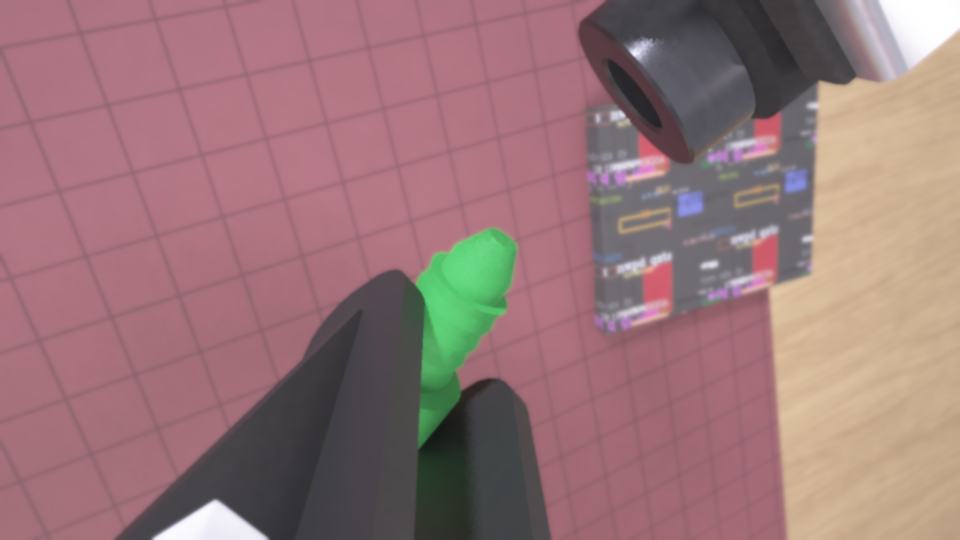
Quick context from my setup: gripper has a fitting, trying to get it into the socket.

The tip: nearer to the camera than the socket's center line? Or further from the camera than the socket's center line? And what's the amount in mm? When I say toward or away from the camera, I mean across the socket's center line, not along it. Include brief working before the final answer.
Tip at [503, 238], socket at [631, 96]
Gap along the axis ≈ 21.5 mm
Pushed straight in, it lands at [642, 127]
Its miss has a component of 10.4 px further from the camera
Scale that way ≈ 1.91 px/mm
Offset = 10.4 / 1.91 = 5.4 mm
So: 5.4 mm further
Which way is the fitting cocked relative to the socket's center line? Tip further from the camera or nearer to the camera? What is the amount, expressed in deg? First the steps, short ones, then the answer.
If it were straight, the fitting would be seen about 92° from end-on
It's seen about 109° from end-on
Its rear end leans 109 - 92 = 17° further from the camera, so its tip points nearer to the camera
So: 17° nearer
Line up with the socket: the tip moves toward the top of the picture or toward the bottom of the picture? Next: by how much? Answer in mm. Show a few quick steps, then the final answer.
Tip at [503, 238], socket at [631, 96]
Gap along the axis ≈ 21.5 mm
Pushed straight in, it lands at [642, 127]
Its miss has a component of 30.9 px toward the bottom of the picture
Scale that way ≈ 8.61 px/mm
Offset = 30.9 / 8.61 = 3.6 mm
So: 3.6 mm up
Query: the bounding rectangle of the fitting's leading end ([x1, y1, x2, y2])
[489, 227, 517, 250]
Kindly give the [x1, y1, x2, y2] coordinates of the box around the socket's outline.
[604, 60, 660, 130]
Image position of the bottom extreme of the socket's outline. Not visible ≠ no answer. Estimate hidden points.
[659, 130]
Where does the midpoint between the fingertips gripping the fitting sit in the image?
[425, 347]
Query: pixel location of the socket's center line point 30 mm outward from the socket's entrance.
[425, 262]
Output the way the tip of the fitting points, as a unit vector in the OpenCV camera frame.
[0.56, -0.74, -0.38]
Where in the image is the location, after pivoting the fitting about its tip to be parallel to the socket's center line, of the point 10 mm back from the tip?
[440, 289]
